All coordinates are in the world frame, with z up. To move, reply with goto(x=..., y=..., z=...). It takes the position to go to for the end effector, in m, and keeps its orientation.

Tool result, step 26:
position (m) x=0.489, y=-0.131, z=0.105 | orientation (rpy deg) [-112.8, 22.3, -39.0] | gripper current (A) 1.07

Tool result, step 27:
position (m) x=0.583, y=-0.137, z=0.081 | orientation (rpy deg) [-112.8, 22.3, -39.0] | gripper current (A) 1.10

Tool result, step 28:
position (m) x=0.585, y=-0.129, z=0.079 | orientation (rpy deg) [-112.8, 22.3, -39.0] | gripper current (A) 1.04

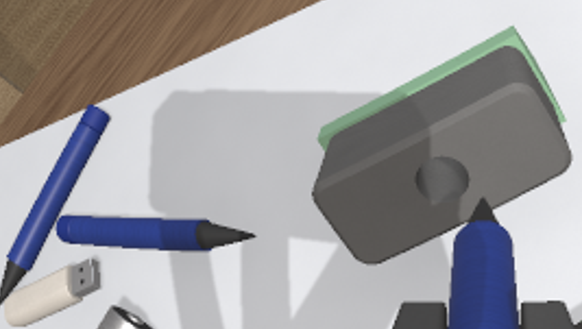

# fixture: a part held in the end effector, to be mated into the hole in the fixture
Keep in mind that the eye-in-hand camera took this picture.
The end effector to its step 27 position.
goto(x=0.583, y=-0.137, z=0.081)
